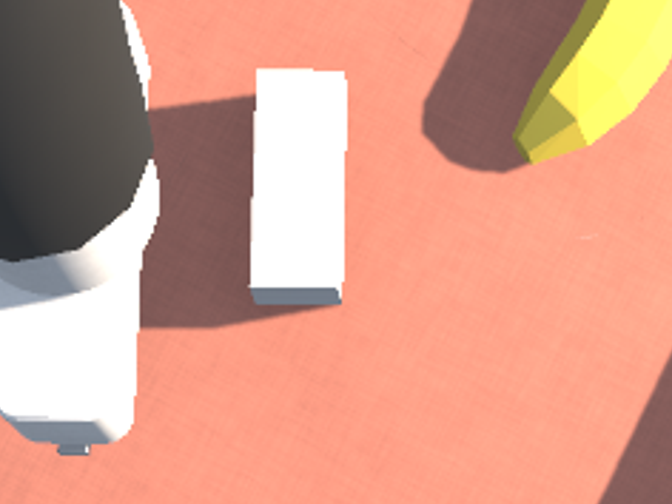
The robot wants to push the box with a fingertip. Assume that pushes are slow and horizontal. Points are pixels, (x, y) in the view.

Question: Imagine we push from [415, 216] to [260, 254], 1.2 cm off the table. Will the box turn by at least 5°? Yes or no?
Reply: Yes
